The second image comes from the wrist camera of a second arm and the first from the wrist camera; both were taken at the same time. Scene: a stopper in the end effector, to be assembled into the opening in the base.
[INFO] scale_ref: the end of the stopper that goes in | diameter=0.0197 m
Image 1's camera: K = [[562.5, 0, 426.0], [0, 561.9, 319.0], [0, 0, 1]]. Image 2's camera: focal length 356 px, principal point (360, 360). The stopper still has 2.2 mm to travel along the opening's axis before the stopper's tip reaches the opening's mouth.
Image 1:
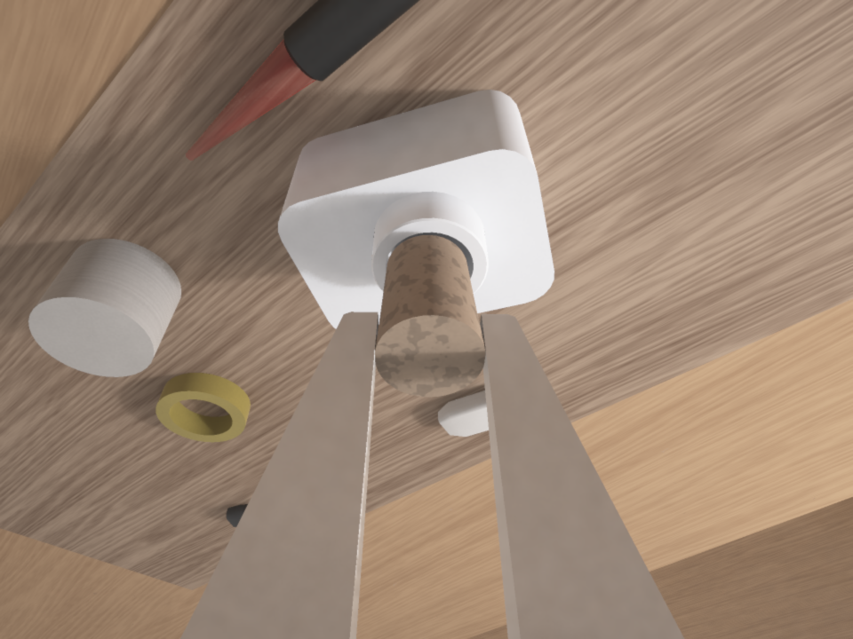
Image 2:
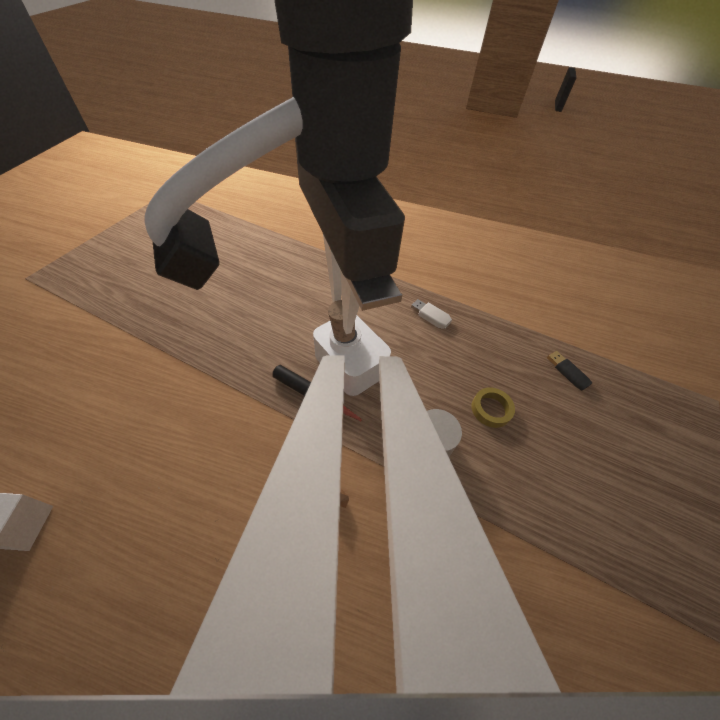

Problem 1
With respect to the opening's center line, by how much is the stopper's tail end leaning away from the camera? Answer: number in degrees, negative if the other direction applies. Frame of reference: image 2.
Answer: -1
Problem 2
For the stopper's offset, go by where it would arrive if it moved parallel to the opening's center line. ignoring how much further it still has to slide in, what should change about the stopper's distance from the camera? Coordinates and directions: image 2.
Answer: make it farther
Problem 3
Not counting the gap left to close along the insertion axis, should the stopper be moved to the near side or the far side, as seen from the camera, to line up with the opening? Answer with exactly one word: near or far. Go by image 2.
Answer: far
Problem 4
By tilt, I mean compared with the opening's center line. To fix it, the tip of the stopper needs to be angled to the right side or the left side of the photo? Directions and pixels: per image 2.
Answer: It needs to be angled to the left side.
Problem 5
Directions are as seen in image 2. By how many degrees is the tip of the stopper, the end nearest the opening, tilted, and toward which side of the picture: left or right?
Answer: 5° to the right
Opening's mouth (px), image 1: (429, 268)
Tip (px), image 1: (427, 270)
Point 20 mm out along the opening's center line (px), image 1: (430, 329)
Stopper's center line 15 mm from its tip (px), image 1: (428, 310)
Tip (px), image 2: (344, 333)
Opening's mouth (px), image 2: (345, 334)
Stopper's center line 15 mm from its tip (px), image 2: (342, 321)
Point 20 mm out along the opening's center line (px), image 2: (345, 318)
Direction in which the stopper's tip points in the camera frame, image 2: [0.05, 0.56, 0.83]
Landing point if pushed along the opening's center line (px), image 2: (344, 335)
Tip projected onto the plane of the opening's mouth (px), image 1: (427, 264)
